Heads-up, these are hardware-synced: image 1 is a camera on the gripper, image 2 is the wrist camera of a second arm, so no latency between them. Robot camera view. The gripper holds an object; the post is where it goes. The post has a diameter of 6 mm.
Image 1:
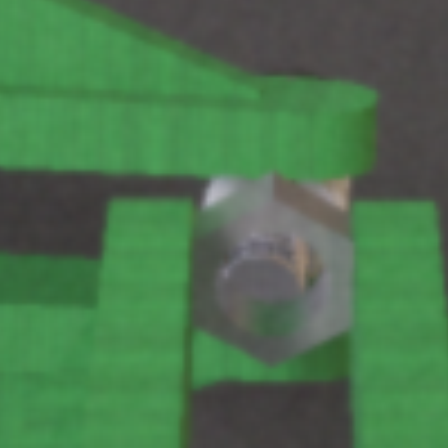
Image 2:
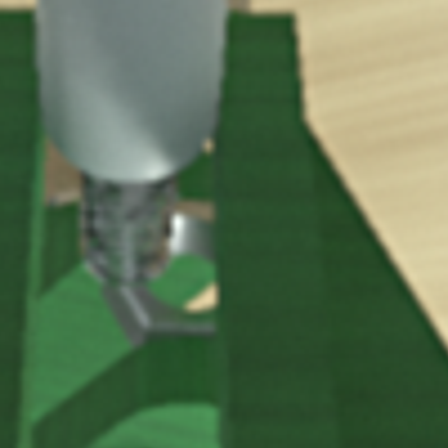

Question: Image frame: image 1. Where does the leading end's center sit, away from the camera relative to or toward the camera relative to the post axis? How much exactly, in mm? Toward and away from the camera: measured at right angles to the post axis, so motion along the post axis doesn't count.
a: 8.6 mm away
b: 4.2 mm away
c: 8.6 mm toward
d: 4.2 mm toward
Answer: d
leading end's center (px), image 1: x=273, y=251
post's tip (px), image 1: x=260, y=296
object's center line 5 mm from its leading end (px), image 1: x=272, y=284
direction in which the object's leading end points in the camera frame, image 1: [-0.06, -0.33, 0.94]
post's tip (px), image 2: x=127, y=250
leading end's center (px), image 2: x=189, y=261
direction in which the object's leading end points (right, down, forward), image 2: [0.09, -0.60, -0.80]
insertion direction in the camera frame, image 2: [0.03, -0.64, -0.76]
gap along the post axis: 2.9 mm
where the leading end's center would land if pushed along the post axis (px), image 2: x=190, y=238
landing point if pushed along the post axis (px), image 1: x=275, y=237

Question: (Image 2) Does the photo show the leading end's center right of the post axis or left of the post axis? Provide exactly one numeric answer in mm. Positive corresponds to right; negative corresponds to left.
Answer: 4.0

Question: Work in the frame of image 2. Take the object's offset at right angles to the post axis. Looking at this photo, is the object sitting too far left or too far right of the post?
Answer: It's sitting too far right.
